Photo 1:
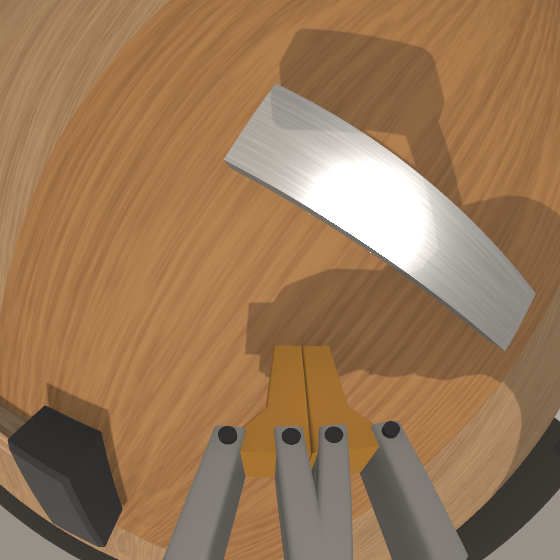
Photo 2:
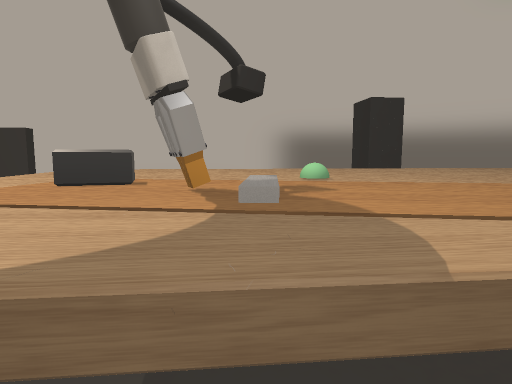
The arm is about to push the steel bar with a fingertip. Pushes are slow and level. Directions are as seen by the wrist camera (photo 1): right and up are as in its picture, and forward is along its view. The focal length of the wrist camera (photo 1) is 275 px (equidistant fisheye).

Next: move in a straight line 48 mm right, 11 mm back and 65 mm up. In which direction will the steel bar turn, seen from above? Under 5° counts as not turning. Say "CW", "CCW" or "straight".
CW
